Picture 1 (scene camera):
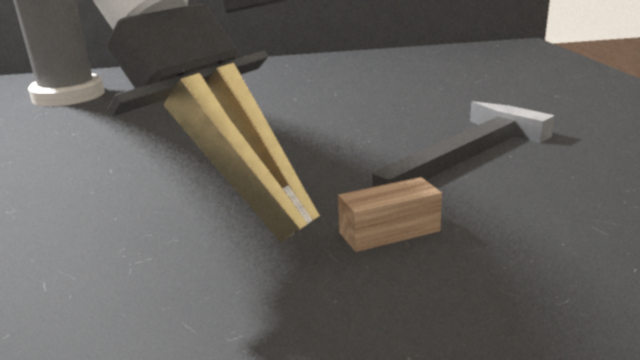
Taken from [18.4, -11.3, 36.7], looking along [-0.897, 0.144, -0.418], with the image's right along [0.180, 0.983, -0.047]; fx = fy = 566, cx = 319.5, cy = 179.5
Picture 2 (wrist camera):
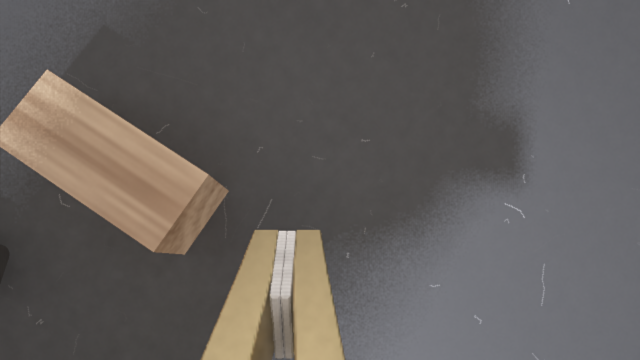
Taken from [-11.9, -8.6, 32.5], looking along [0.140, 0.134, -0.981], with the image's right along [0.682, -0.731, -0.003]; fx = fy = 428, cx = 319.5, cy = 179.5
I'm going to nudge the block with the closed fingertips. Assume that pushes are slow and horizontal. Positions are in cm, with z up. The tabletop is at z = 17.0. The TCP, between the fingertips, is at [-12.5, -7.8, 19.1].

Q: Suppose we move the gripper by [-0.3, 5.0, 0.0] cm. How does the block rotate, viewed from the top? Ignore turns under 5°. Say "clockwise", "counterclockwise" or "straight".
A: counterclockwise
